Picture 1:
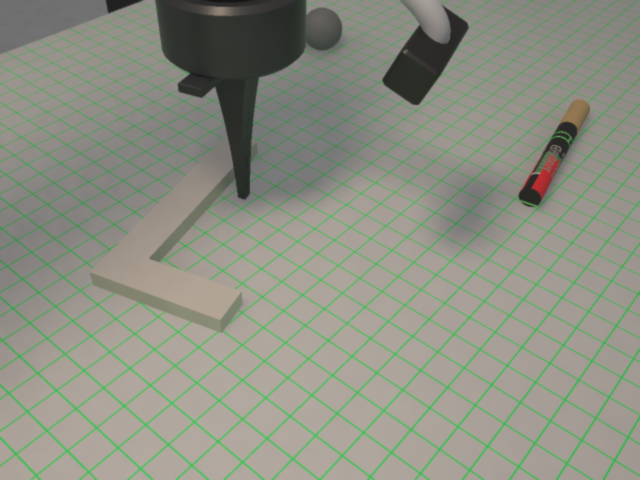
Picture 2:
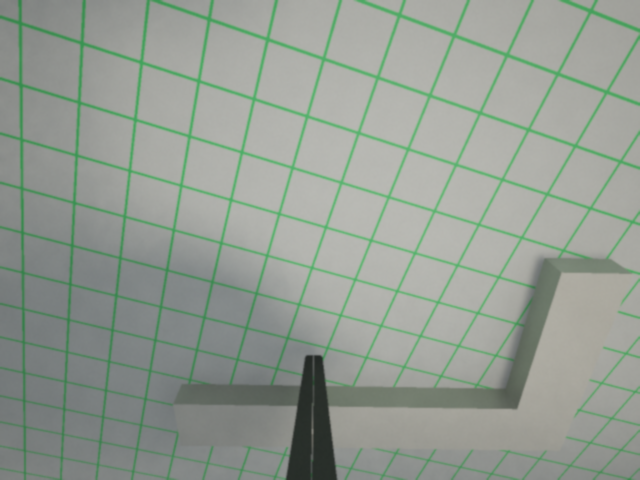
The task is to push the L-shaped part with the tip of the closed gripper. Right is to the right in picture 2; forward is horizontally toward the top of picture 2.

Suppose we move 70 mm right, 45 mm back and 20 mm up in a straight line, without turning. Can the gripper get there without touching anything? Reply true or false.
true
